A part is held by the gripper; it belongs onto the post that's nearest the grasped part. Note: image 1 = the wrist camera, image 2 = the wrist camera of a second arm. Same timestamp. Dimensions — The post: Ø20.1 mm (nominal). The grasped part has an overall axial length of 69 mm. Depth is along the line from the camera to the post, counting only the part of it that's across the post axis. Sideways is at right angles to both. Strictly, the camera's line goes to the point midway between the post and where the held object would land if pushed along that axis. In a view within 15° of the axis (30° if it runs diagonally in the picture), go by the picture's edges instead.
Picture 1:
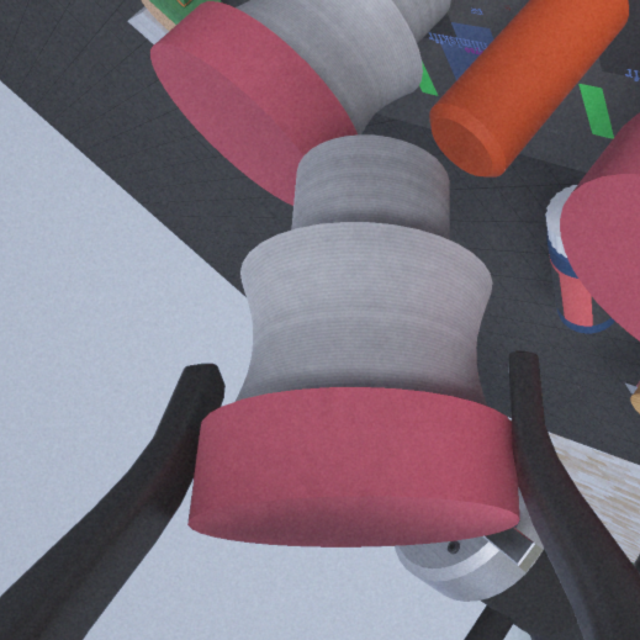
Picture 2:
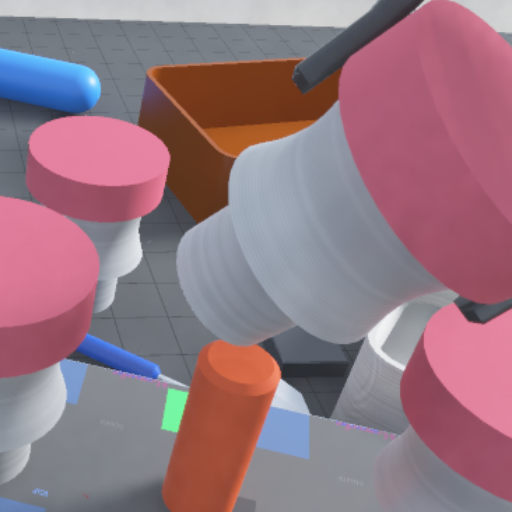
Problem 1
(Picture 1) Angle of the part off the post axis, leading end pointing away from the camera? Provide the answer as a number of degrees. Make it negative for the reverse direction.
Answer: +20

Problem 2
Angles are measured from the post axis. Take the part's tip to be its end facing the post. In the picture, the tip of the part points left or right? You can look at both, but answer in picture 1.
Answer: left

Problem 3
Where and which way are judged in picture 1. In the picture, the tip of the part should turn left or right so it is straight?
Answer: right

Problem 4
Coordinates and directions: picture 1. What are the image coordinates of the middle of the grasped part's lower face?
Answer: (374, 182)

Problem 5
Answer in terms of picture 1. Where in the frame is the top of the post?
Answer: (461, 148)

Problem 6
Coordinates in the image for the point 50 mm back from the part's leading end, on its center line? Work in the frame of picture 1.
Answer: (365, 415)

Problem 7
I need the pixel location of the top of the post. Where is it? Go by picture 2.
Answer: (241, 360)

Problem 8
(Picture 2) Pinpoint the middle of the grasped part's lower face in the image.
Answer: (224, 285)

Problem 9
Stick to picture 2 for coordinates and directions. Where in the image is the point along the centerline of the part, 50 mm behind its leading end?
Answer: (415, 182)

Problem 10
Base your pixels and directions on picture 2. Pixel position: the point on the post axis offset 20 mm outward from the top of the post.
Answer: (261, 296)

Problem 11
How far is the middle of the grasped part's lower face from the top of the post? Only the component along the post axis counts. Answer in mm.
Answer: 18 mm

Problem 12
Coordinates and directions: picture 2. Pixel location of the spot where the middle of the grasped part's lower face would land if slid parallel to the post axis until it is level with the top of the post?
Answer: (208, 341)

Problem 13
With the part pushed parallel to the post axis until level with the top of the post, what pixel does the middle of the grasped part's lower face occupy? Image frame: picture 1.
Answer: (426, 124)

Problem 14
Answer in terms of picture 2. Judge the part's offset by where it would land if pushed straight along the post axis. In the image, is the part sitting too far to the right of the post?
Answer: No

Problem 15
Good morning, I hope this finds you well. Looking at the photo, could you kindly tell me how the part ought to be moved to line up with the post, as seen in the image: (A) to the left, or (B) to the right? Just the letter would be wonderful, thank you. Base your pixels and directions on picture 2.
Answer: B
